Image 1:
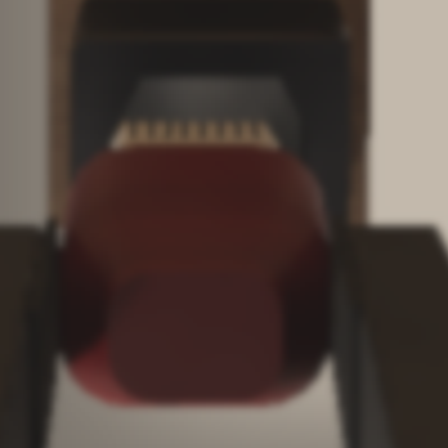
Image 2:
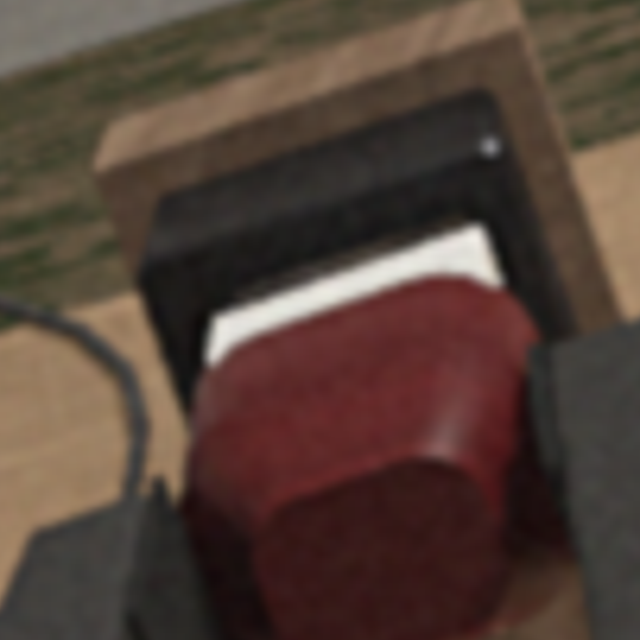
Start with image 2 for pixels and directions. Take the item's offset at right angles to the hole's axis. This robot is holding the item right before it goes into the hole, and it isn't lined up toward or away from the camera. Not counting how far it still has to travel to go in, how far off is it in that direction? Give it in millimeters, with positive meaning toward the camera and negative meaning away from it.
+2 mm
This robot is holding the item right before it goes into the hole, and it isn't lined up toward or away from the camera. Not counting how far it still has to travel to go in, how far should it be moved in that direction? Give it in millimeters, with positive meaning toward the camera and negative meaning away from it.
-2 mm
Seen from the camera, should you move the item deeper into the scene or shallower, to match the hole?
Deeper
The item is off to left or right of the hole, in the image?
Right
